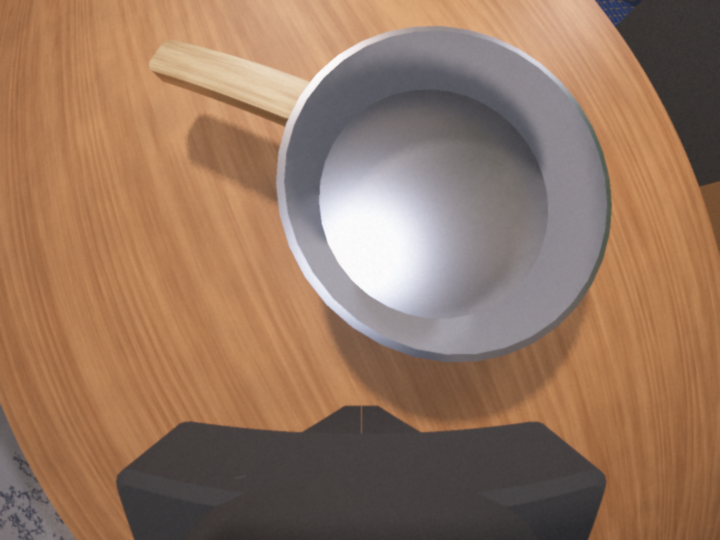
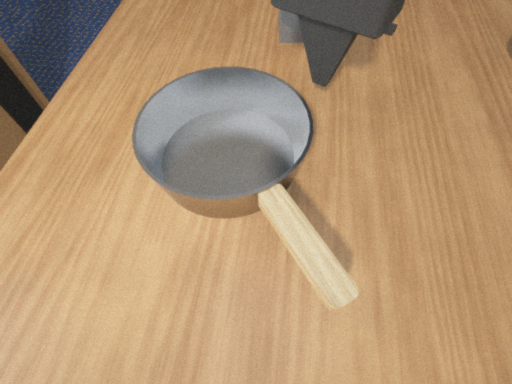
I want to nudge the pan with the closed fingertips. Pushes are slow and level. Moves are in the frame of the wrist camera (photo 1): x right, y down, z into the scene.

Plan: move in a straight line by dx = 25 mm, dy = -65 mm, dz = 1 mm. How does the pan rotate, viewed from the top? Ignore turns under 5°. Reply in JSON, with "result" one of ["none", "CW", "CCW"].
{"result": "none"}

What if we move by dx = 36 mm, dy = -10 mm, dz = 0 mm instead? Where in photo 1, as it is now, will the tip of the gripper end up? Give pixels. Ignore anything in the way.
(438, 393)

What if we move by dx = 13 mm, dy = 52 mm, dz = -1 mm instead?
(387, 503)

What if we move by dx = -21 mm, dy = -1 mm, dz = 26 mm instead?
(322, 393)

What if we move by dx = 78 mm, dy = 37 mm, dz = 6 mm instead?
(504, 462)

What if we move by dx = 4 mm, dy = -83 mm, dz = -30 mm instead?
(372, 223)

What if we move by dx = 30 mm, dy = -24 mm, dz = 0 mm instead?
(428, 365)

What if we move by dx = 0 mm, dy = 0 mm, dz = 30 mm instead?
(361, 392)
